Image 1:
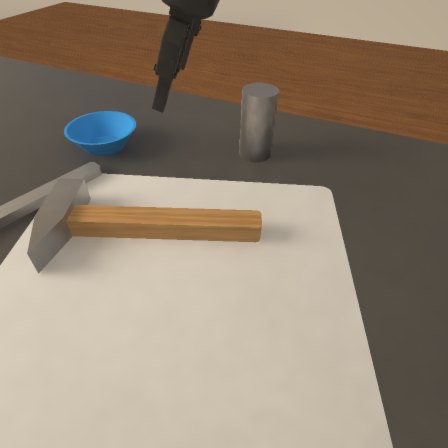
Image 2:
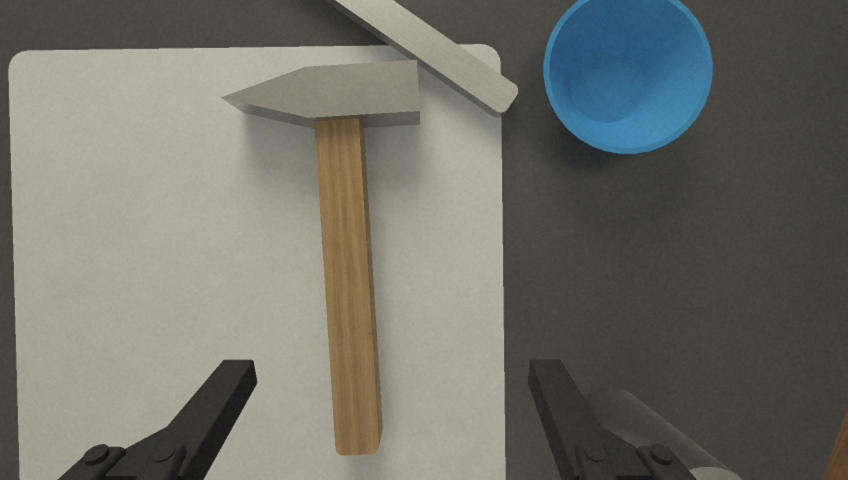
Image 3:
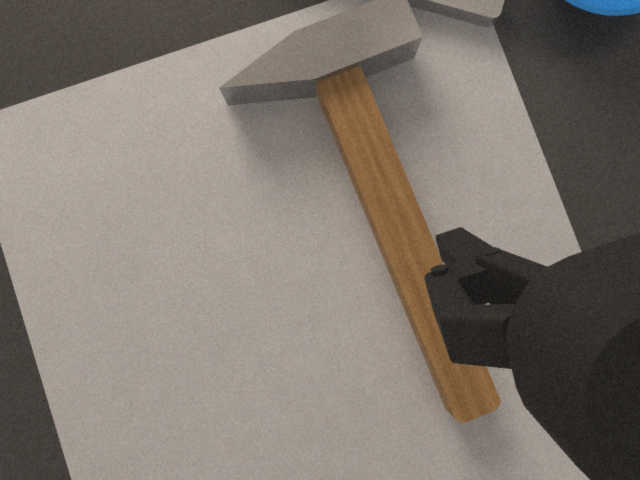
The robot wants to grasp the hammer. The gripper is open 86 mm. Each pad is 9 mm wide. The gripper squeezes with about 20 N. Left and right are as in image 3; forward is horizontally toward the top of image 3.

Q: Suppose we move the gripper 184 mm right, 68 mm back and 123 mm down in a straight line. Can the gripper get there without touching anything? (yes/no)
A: no
